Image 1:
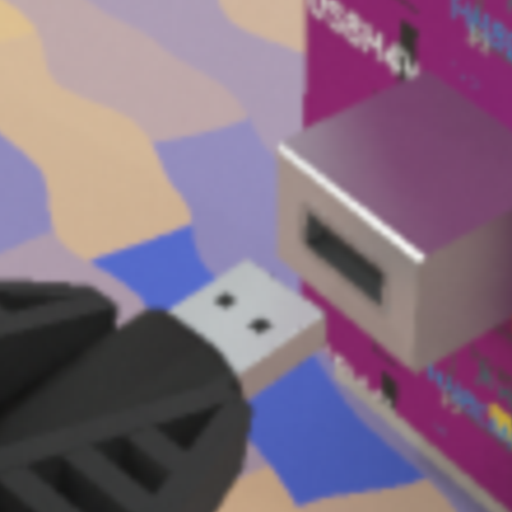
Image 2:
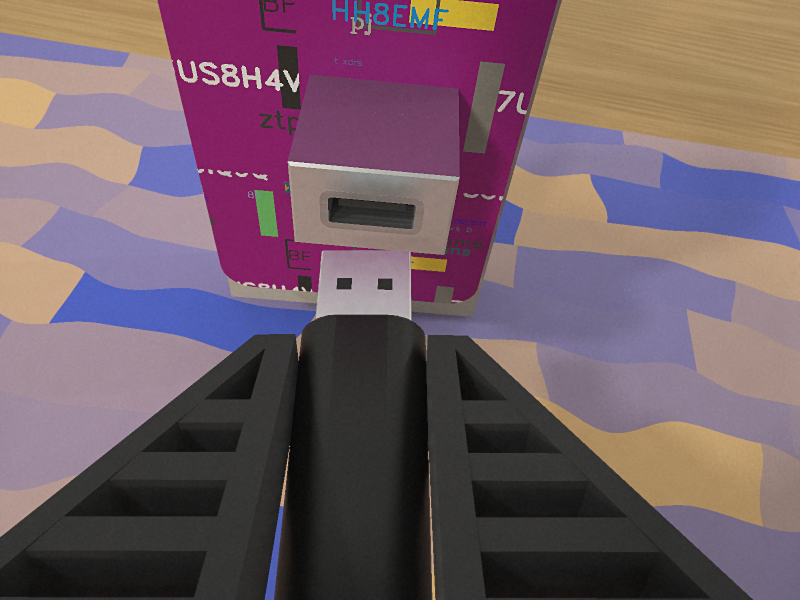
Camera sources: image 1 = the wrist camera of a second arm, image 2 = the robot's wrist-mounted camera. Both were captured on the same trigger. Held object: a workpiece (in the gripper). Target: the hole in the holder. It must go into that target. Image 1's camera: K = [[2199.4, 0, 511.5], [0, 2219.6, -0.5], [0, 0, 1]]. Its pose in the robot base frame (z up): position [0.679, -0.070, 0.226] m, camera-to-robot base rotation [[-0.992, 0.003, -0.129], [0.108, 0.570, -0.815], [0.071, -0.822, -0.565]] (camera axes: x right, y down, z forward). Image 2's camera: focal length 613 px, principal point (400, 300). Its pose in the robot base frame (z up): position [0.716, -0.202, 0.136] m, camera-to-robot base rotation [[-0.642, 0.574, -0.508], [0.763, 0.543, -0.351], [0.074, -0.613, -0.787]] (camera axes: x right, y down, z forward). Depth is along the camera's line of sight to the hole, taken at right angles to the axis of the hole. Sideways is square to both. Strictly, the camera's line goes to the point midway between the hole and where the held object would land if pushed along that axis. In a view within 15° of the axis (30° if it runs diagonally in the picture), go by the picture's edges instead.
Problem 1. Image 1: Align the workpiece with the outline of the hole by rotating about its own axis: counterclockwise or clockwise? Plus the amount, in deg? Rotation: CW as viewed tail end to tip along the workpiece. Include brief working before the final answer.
Across its tip, its midline runs from (248, 274) to (327, 328)
Matched to the hole, that would run from (248, 271) to (327, 331)
So it's rolled about 4° counterclockwise
So: Clockwise, 4°
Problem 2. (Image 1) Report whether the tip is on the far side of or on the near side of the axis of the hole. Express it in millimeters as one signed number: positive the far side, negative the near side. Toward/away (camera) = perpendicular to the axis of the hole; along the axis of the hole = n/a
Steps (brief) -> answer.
Image 1: tip at (287, 300), hole at (344, 258)
Image 2: tip at (366, 259), hole at (371, 213)
Let g be the gap along the axis, d the offset away from image 1's camera, and s the offset downward in image 1
s ≈ 1.0 mm
In image 1 it looks 7.1 mm out along the axis: 0.87 g + 0.49 d = 7.1
In image 2 it looks 0.1 mm across the axis (right is positive): -0.61 d + 0.79 s = 0.1
Solving: g = 7.5 mm, d = 1.1 mm
So: +1.1
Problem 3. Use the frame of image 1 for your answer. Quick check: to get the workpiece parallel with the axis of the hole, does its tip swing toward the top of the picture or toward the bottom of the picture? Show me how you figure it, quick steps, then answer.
Tip at (287, 300)
10 mm back along its center line: (212, 352)
If it were straight, that would be at (208, 344)
The difference has a component of 9.0 px toward the bottom of the picture
At about 10.19 px/mm, that's 9.0 / 10.19 = 0.9 mm
Its tail end leans asin(0.9 / 10) = 5° that way, so its tip points toward the top of the picture
So: Down
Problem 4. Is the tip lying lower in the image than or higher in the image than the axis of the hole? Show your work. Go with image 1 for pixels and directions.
Tip at (287, 300), hole at (344, 258)
Gap along the axis ≈ 7.4 mm
Pushed straight in, it lands at (343, 270)
Its miss has a component of 10.2 px toward the bottom of the picture
Scale that way ≈ 9.74 px/mm
Offset = 10.2 / 9.74 = 1.0 mm
So: Lower
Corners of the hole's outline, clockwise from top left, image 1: (306, 209), (383, 271), (382, 308), (305, 245)
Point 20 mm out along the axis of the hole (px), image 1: (186, 343)
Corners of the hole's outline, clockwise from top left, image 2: (327, 196), (416, 204), (413, 229), (328, 221)
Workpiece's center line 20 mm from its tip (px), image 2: (361, 392)
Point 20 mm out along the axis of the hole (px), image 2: (358, 327)
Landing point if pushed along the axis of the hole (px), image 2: (371, 221)
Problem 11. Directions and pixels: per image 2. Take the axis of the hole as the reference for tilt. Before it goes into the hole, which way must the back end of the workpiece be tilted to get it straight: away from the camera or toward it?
The back end must be tilted 4° toward the camera.
